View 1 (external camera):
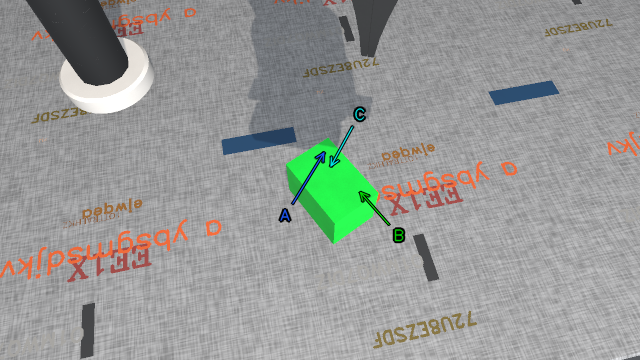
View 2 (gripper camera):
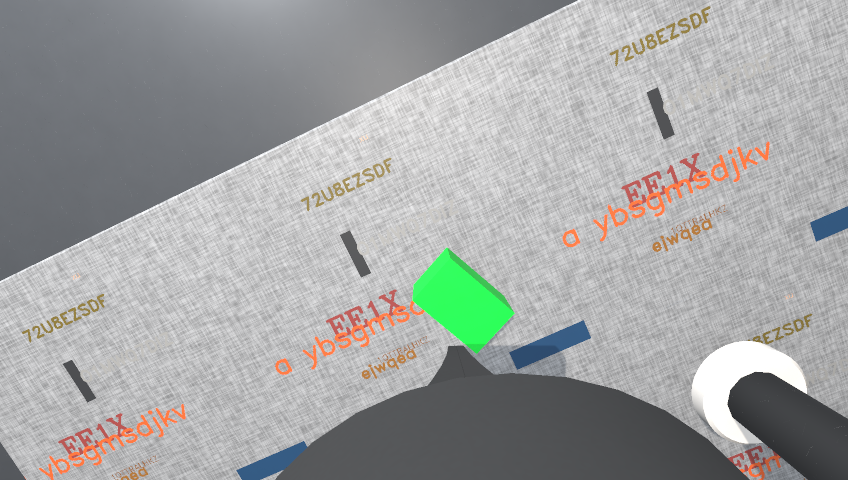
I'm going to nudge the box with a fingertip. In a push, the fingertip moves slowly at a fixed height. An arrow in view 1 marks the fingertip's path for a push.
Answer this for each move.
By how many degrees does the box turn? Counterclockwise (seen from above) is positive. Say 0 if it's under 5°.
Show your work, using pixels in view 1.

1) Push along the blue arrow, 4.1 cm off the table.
Center of mass: [330, 191]
Path: [292, 203] to [323, 153]
Looking along the push, its line passes 1.8 cm left of the center of mass.
Pushing on the left turns it clockwise.
Answer: -43
